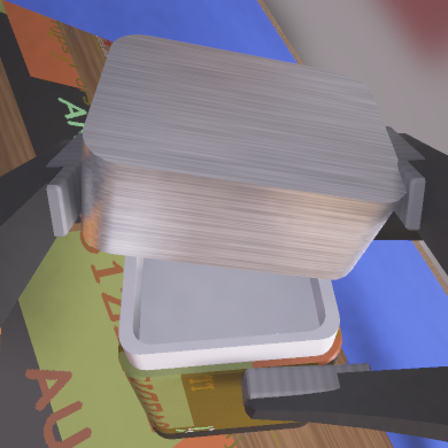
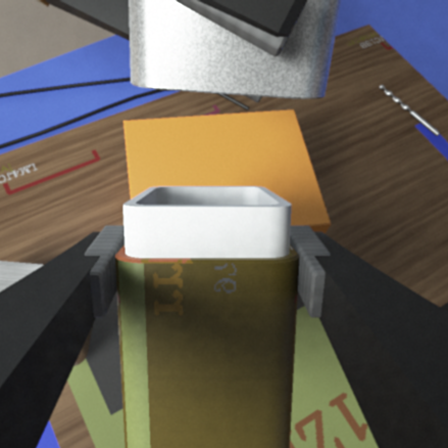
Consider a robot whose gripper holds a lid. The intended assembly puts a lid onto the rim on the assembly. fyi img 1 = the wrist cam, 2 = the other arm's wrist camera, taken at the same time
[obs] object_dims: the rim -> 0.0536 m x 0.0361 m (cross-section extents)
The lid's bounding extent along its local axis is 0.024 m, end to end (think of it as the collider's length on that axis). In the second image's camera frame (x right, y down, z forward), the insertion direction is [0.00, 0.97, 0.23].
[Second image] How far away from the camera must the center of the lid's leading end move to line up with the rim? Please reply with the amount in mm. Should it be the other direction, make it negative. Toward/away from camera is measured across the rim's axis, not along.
0.2

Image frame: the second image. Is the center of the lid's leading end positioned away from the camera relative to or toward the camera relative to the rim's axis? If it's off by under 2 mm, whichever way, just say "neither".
neither

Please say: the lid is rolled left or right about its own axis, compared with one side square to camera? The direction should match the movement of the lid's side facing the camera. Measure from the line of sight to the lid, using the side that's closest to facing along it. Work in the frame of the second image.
left

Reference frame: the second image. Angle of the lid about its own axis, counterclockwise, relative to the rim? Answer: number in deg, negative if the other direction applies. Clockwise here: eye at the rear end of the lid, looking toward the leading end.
-4

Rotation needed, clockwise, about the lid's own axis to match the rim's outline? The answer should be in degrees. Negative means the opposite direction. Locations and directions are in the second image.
-4

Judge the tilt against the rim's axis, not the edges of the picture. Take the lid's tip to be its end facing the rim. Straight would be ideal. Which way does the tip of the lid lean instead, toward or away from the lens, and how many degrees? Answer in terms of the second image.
Away from the lens, 14°

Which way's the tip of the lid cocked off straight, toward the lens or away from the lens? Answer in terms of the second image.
Away
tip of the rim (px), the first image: x=226, y=276
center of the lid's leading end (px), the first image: x=223, y=192
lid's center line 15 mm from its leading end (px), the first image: x=238, y=144
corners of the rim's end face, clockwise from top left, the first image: x=127, y=226, x=314, y=212, x=344, y=337, x=116, y=356
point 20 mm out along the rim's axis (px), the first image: x=224, y=234
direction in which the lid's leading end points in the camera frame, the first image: [-0.22, 0.71, 0.66]
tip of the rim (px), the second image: x=207, y=194
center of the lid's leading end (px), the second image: x=230, y=80
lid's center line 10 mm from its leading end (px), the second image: x=233, y=35
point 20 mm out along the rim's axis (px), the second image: x=207, y=114
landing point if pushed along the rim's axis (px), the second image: x=229, y=194
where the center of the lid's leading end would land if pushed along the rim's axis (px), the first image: x=225, y=257
